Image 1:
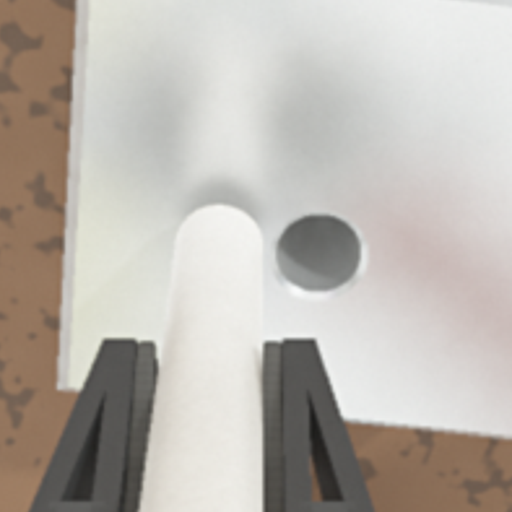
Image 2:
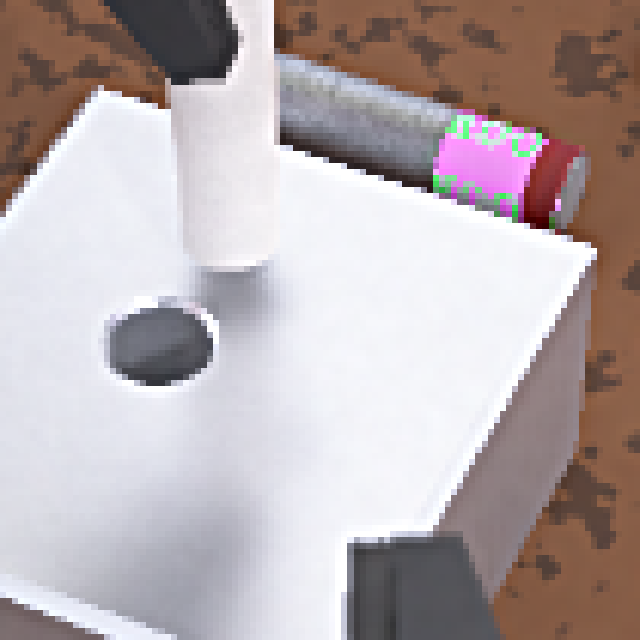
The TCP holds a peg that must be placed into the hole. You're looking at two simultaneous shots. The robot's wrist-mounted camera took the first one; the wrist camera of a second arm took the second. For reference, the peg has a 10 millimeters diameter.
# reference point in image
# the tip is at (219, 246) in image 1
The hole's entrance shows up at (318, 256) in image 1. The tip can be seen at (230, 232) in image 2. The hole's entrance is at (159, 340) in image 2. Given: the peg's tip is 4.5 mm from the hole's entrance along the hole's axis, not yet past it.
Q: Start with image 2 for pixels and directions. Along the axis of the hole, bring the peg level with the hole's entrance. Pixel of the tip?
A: (232, 264)
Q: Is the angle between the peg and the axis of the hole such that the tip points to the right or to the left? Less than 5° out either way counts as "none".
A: none
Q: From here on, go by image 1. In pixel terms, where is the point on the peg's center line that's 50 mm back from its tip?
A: (202, 501)
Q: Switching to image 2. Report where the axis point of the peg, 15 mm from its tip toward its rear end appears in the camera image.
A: (224, 119)
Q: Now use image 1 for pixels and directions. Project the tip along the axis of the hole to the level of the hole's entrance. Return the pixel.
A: (220, 230)
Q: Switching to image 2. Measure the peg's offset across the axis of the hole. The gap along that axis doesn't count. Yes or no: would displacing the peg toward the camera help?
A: Yes
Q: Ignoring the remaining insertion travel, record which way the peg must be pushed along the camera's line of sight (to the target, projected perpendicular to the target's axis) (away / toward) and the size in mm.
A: Toward, 9 mm
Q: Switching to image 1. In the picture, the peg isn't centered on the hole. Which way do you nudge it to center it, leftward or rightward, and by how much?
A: Rightward, 12 mm
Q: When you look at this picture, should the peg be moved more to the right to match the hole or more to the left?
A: right
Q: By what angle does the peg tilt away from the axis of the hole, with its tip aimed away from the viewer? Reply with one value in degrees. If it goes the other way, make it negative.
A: 0
